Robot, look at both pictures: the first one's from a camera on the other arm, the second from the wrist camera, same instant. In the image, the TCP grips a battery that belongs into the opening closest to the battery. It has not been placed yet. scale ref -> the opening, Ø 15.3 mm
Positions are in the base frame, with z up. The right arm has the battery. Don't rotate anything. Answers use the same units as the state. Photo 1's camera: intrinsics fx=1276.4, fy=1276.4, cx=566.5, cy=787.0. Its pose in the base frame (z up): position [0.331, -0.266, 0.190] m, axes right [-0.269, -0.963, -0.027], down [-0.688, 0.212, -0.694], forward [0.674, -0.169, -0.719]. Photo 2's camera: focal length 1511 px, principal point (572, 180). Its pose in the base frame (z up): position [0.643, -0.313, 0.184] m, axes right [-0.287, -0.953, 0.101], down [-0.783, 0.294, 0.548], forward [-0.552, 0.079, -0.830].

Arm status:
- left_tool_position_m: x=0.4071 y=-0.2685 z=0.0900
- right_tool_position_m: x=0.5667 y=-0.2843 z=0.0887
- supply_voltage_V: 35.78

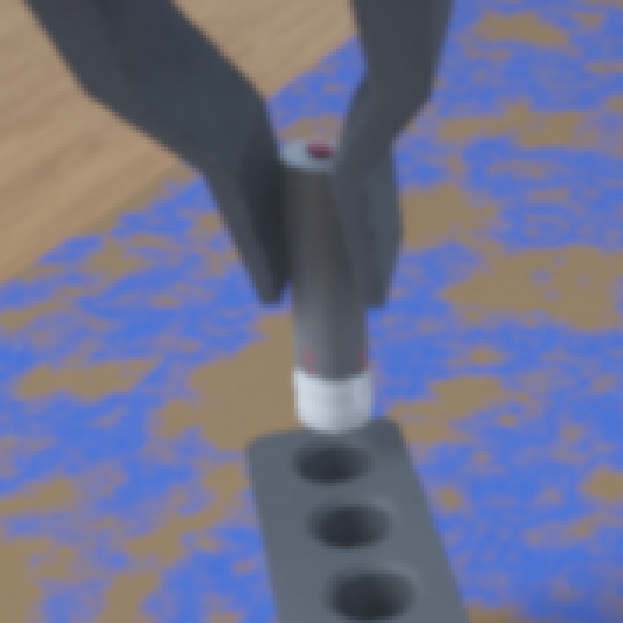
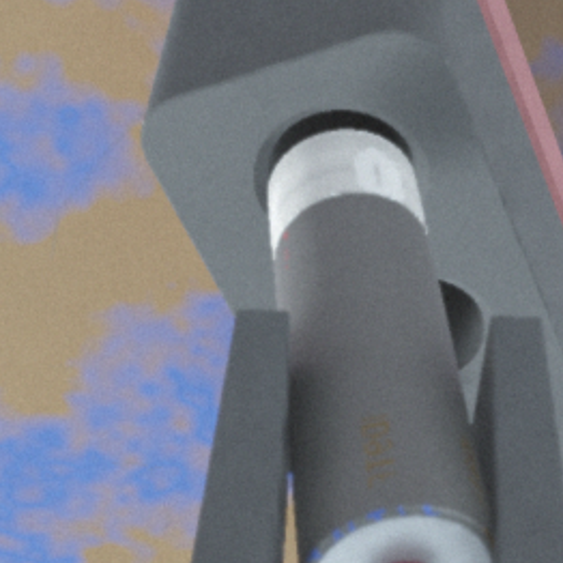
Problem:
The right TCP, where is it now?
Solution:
x=0.5667 y=-0.2843 z=0.0887
